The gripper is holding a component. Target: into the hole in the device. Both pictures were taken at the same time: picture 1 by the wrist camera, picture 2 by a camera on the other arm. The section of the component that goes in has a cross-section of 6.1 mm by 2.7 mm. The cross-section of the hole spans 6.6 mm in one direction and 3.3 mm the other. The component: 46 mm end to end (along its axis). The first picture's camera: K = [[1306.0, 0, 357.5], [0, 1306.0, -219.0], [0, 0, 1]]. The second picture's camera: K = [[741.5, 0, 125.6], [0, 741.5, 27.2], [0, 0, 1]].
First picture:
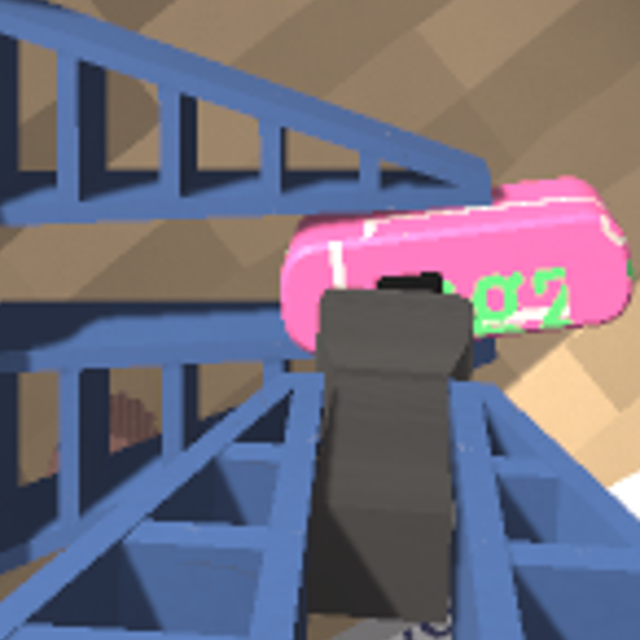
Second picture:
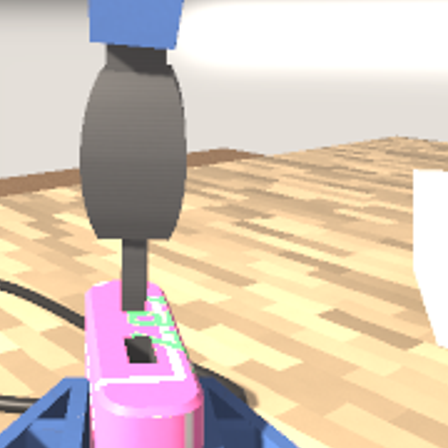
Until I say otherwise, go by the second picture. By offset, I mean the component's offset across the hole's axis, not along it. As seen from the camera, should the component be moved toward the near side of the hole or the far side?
far
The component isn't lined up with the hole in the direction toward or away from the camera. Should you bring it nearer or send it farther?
Farther
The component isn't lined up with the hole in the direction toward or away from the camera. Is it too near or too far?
Too near
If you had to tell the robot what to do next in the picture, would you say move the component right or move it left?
I'd say move it right.
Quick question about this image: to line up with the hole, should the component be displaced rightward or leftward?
It should be displaced rightward.
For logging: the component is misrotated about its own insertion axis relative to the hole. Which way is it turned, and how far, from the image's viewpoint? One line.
clockwise 9 degrees
